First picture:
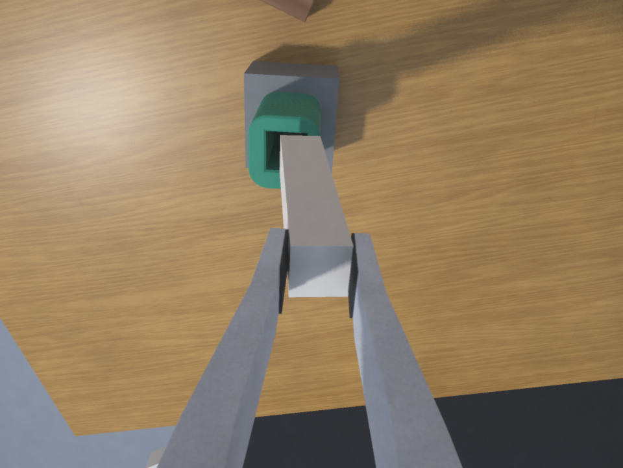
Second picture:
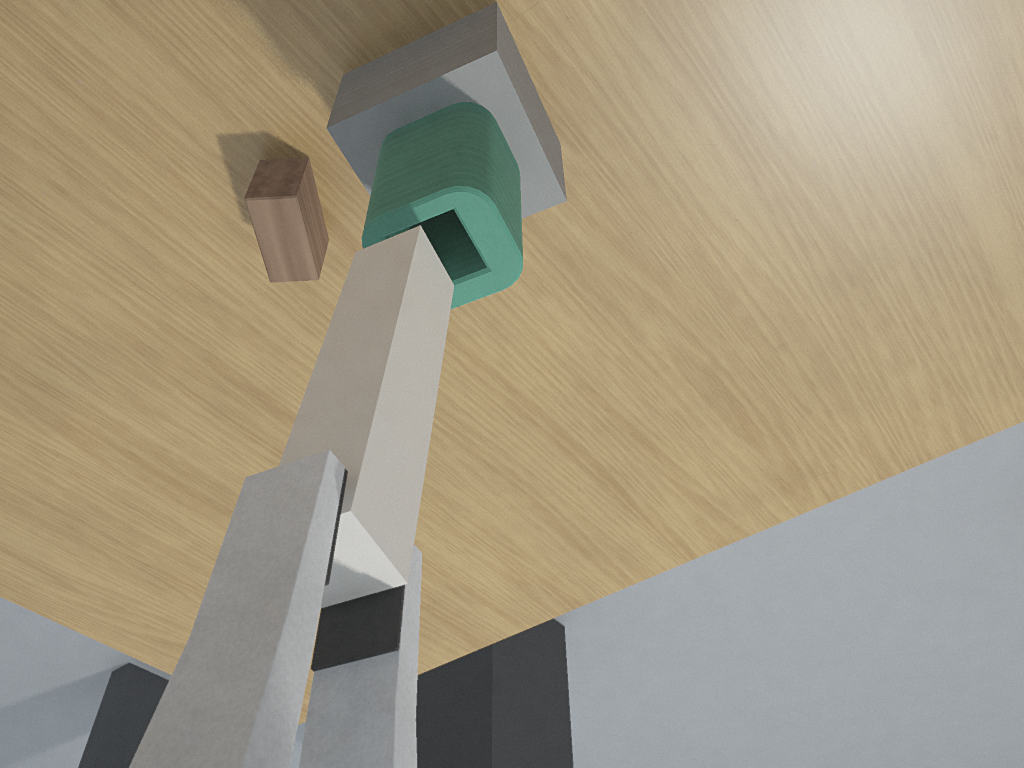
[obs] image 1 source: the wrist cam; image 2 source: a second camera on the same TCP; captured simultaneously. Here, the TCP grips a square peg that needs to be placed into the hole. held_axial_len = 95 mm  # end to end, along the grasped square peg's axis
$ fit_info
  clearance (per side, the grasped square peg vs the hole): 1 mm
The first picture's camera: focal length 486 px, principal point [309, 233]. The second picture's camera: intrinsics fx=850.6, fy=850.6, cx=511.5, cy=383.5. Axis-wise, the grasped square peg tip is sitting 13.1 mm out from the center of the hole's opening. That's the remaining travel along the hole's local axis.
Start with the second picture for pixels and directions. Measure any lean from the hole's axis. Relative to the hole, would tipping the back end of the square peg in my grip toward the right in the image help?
Yes
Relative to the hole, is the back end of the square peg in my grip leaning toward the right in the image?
No
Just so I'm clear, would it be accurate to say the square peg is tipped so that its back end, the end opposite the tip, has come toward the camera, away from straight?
Yes
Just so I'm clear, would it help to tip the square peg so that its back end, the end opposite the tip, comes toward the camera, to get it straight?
No
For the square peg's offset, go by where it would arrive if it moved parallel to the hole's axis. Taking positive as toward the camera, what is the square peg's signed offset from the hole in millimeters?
+3.6 mm
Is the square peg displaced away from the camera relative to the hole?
No
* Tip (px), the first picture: [299, 154]
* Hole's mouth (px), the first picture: [286, 152]
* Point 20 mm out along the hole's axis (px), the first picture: [282, 167]
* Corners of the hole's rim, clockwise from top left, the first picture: [265, 131], [307, 133], [305, 172], [265, 170]
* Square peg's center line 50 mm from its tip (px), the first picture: [308, 203]
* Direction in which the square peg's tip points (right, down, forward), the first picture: [-0.08, -0.50, 0.86]
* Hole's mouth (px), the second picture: [436, 254]
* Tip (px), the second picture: [405, 268]
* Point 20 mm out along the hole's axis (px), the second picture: [432, 301]
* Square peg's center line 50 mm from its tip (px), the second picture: [374, 391]
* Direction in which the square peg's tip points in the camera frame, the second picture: [0.03, -0.60, 0.80]
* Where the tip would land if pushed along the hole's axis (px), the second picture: [409, 239]
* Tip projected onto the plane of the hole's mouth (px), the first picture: [301, 145]
